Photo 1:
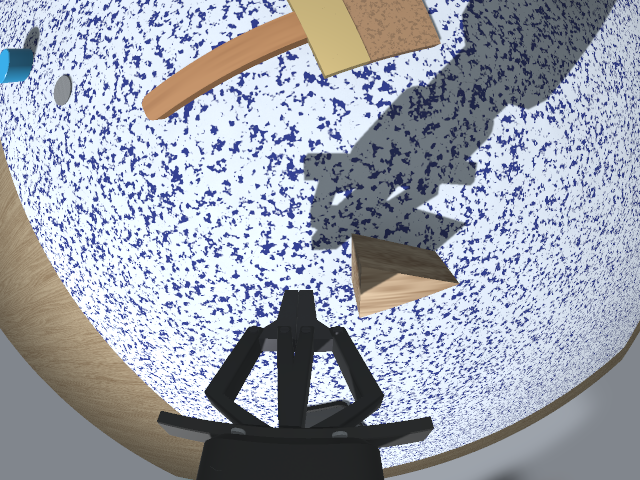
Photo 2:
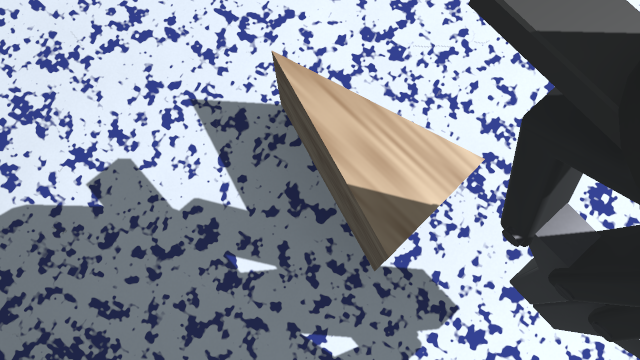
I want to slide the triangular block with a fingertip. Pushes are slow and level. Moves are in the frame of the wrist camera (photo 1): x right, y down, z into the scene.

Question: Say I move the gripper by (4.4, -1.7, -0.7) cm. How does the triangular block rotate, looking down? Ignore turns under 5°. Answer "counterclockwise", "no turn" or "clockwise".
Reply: clockwise

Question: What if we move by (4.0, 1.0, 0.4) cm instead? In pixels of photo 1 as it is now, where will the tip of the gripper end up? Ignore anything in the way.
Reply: (364, 309)

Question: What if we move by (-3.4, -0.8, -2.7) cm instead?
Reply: (228, 290)

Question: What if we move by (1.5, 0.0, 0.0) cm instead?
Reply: (324, 296)

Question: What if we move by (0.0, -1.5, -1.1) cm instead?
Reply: (297, 274)

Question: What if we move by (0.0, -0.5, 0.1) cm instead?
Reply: (299, 288)
